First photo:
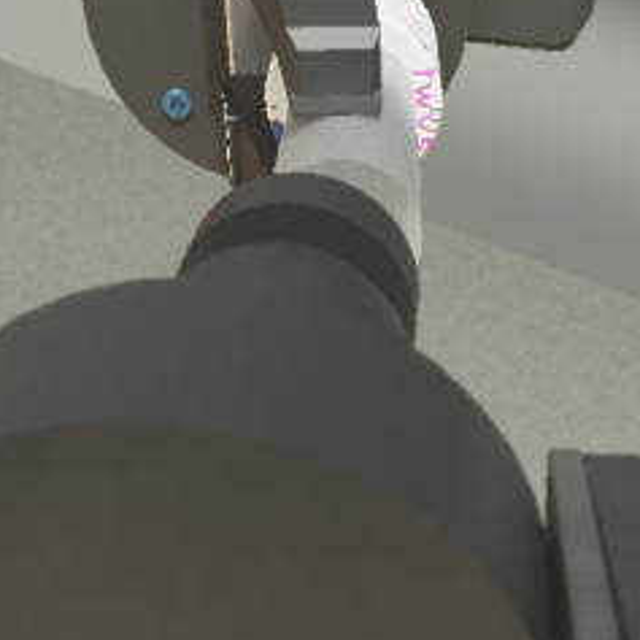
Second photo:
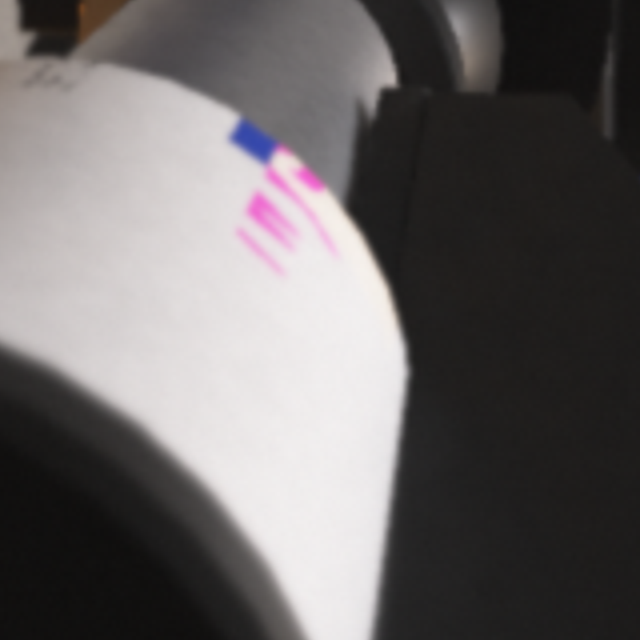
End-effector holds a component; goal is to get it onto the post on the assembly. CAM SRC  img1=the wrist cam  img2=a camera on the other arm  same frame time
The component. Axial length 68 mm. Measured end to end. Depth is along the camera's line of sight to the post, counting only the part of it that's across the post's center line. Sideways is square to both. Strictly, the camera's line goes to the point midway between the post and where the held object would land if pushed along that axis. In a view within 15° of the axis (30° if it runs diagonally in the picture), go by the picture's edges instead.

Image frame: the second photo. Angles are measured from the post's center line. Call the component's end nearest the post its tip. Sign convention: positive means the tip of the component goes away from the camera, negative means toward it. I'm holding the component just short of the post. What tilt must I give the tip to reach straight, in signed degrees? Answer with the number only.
2
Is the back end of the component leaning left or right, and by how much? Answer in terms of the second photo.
Right, 2°
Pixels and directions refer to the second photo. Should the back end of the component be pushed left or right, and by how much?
Left, 2°
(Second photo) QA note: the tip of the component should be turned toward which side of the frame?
Right
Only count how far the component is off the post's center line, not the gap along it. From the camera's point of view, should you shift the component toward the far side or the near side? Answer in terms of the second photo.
The near side
